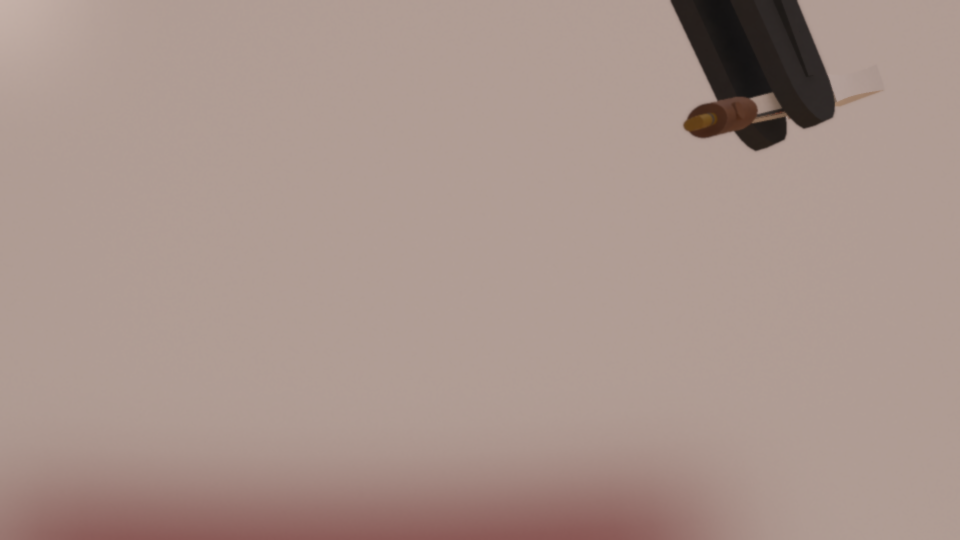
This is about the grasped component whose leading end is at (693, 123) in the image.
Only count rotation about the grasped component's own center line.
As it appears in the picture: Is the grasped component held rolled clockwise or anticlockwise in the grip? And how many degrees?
4.5 deg clockwise
